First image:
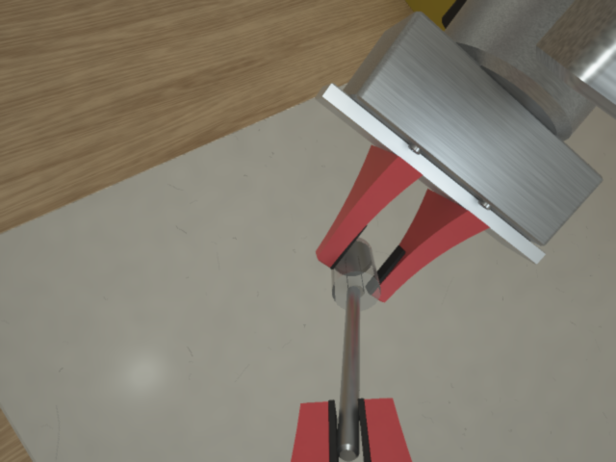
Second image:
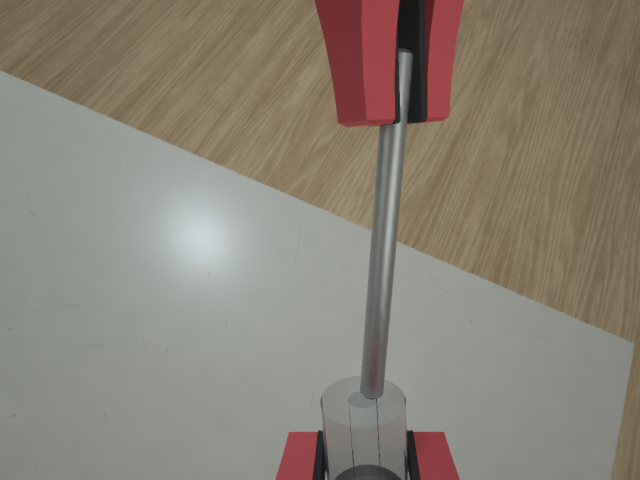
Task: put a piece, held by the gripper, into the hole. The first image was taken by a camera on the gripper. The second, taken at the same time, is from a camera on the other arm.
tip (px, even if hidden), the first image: (353, 290)
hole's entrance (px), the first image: (356, 292)
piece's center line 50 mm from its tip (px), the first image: (349, 391)
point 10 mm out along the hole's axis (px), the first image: (358, 308)
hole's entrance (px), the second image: (362, 399)
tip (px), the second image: (371, 394)
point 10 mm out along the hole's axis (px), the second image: (360, 357)
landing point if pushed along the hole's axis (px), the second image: (371, 400)
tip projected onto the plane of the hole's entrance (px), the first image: (353, 288)
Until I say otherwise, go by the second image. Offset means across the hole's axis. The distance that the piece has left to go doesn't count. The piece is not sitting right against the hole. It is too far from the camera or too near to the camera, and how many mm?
Too near to the camera, by 1 mm.
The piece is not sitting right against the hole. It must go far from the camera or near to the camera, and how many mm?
Far from the camera, by 1 mm.
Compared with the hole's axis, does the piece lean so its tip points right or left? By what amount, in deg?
left, 7 degrees
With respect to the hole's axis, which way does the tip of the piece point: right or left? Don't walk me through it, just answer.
left
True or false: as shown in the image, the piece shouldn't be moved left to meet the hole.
False
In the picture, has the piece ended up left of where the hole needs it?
No
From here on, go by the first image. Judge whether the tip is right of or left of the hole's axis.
left
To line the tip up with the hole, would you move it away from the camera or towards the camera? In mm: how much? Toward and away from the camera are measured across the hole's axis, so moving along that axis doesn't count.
away, 2 mm
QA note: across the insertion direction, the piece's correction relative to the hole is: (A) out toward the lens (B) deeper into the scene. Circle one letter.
B
